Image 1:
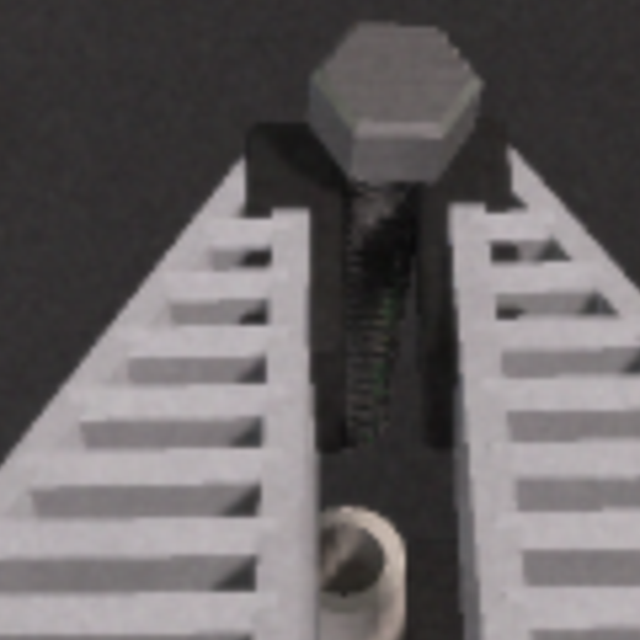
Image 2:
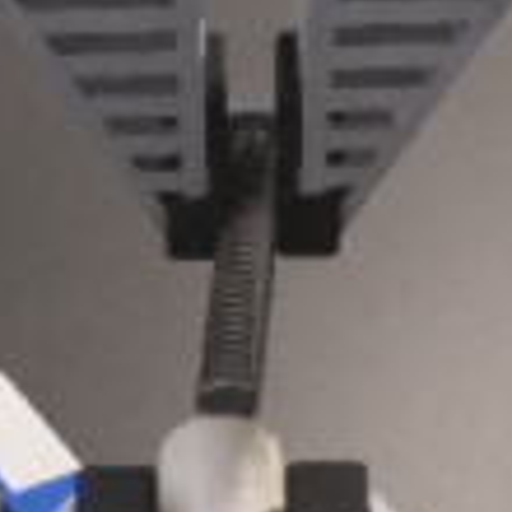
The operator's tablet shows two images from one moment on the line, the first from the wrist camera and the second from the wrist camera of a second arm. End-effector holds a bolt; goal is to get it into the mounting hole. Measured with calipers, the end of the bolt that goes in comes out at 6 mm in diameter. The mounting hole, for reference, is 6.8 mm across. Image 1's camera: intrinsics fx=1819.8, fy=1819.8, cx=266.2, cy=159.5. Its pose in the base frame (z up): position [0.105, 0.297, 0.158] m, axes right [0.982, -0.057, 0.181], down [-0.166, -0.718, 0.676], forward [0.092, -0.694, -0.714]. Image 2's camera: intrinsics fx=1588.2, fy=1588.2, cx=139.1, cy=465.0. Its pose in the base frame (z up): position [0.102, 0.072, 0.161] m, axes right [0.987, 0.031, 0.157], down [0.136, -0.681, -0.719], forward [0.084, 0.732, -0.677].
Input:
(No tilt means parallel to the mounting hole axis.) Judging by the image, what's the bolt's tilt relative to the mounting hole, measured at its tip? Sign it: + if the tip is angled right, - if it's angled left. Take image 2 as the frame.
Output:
-6°

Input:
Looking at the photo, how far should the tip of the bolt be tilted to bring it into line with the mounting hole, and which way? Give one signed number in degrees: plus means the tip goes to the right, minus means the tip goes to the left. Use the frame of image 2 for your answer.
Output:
6°

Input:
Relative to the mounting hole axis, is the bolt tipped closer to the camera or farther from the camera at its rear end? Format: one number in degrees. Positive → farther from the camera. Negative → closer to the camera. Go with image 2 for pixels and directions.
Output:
-3

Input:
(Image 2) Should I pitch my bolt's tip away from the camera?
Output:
No.

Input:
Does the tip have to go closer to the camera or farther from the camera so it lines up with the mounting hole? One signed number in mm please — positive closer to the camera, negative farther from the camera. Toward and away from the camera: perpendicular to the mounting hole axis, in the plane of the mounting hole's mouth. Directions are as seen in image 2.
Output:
5.6

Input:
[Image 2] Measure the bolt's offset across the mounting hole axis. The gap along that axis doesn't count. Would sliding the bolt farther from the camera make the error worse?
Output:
Yes
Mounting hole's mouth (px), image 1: (345, 559)
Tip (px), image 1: (348, 422)
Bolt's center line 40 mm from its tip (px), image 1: (395, 90)
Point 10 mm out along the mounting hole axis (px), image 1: (341, 494)
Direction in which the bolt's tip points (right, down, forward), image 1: [-0.04, 0.63, 0.77]
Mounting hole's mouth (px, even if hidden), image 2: (220, 458)
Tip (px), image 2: (227, 405)
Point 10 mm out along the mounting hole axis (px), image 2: (218, 374)
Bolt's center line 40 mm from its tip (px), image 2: (260, 129)
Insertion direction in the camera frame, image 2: [-0.02, 0.73, -0.69]
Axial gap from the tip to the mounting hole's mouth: 11.8 mm
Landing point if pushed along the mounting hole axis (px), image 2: (229, 503)
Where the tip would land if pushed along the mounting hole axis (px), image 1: (353, 501)
